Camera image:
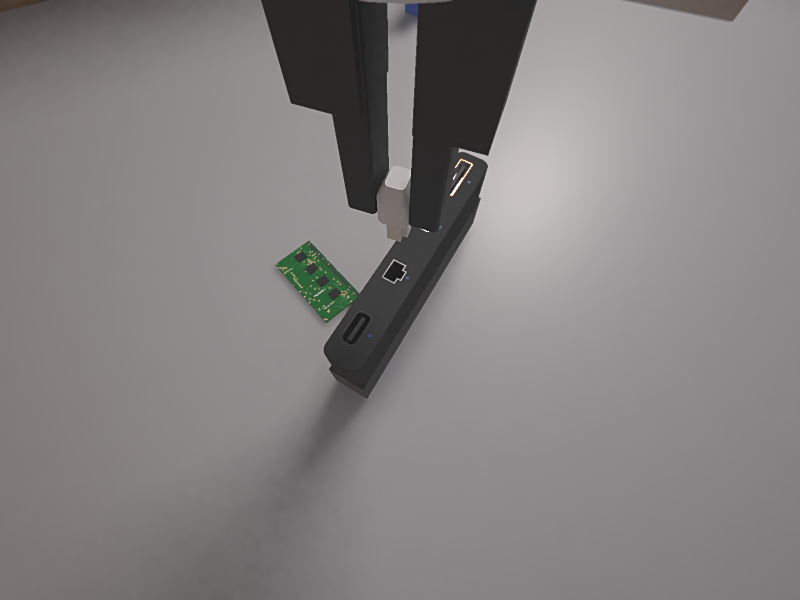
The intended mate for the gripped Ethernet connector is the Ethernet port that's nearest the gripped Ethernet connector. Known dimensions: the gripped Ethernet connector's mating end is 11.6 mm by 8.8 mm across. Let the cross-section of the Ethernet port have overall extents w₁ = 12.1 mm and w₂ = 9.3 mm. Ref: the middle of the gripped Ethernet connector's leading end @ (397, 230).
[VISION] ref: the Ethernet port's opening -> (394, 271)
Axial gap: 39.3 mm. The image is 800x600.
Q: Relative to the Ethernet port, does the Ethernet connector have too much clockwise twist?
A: No.

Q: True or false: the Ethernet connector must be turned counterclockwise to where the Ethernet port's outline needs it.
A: False

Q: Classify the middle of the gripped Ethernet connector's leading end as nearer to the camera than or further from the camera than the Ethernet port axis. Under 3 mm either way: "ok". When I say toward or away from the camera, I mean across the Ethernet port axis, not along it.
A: ok

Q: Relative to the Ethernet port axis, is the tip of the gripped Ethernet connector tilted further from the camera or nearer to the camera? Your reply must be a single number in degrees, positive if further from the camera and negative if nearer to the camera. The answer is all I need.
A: 0

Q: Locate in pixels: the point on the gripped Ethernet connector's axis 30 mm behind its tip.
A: (398, 187)

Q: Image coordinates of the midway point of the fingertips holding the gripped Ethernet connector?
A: (398, 203)

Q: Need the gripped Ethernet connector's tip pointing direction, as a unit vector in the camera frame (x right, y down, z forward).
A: [-0.01, 0.40, 0.92]

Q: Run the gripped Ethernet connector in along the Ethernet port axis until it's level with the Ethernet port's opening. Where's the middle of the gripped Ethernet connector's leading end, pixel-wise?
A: (397, 269)
